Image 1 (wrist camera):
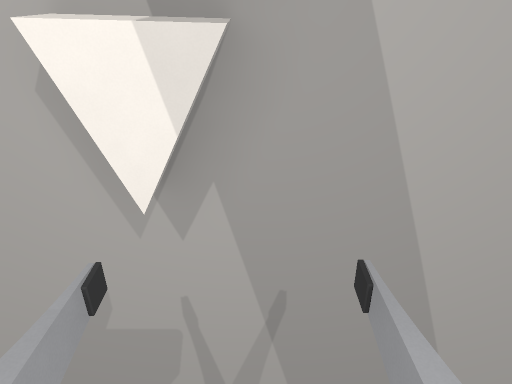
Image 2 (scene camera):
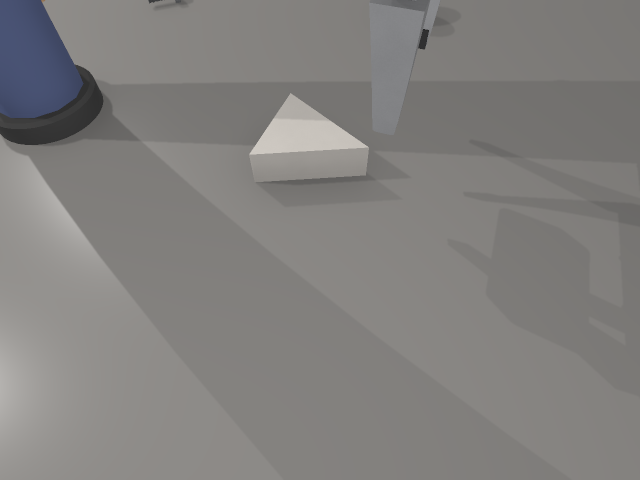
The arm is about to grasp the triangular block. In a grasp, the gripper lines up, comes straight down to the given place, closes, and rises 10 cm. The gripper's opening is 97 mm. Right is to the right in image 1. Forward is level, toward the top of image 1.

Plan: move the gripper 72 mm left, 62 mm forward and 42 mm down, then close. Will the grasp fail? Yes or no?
Yes

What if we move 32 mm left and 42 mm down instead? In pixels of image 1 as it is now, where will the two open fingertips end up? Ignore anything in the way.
[69, 218] and [269, 216]
